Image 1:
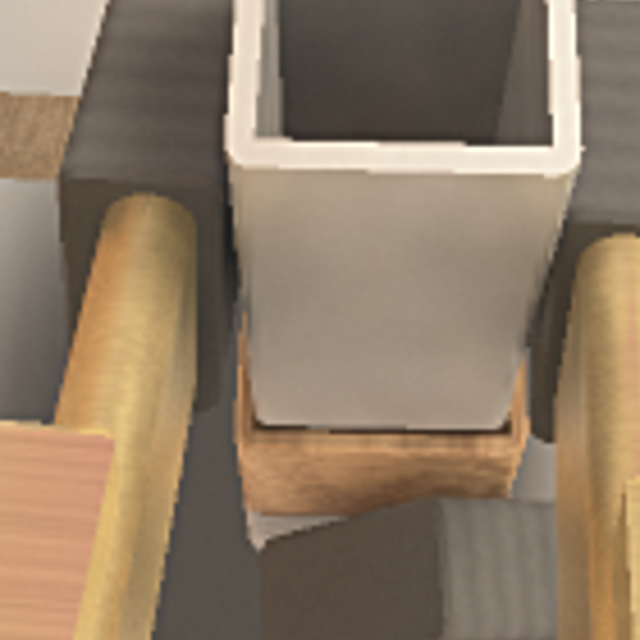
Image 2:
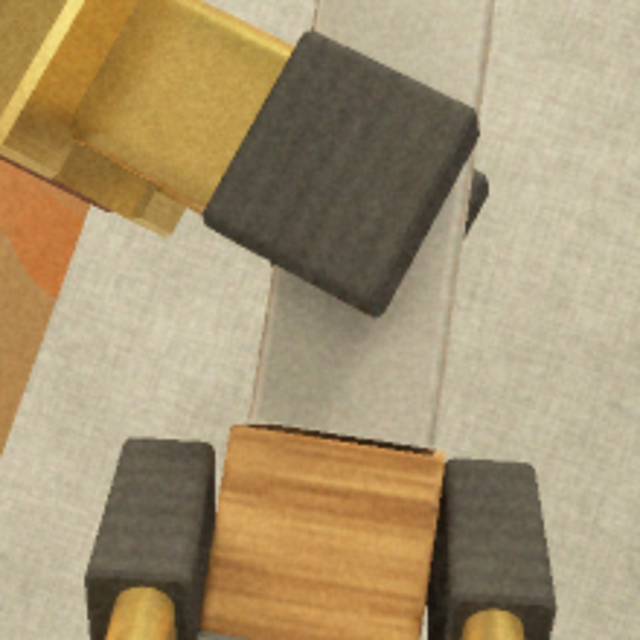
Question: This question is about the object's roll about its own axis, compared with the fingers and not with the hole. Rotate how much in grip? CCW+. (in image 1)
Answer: -4°
